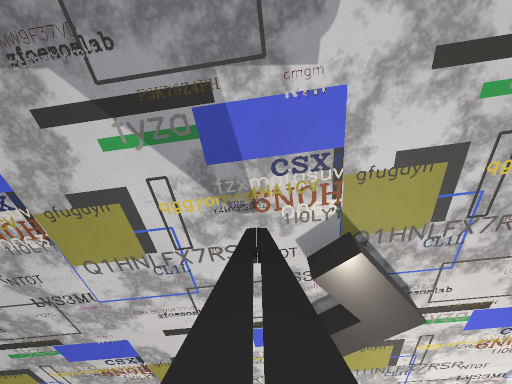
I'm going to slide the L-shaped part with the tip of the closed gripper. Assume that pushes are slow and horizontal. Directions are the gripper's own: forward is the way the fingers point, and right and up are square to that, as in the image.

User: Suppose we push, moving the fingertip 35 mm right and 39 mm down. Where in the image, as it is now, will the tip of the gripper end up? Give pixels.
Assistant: (317, 283)

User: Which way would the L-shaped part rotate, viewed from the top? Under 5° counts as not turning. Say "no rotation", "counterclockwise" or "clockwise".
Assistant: no rotation
